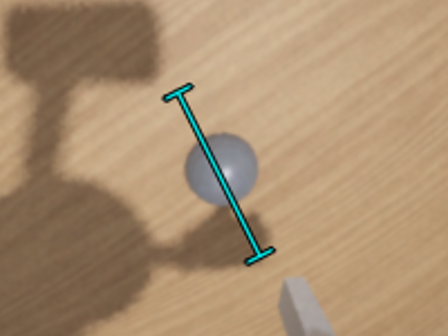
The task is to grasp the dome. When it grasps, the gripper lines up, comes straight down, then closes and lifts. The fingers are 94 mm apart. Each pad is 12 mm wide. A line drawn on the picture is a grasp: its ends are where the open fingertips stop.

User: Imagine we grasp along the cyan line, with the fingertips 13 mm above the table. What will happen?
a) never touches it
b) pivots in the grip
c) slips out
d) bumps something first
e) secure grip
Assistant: c
